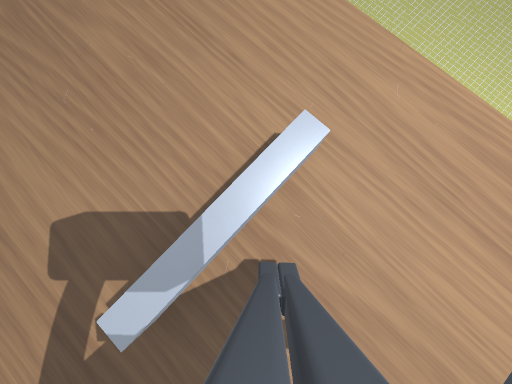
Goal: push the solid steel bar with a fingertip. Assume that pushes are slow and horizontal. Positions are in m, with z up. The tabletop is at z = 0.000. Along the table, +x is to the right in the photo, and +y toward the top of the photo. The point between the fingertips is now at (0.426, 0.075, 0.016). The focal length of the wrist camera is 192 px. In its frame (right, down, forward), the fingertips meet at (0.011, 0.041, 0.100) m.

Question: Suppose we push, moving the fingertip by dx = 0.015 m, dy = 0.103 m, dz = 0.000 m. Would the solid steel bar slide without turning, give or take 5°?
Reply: No
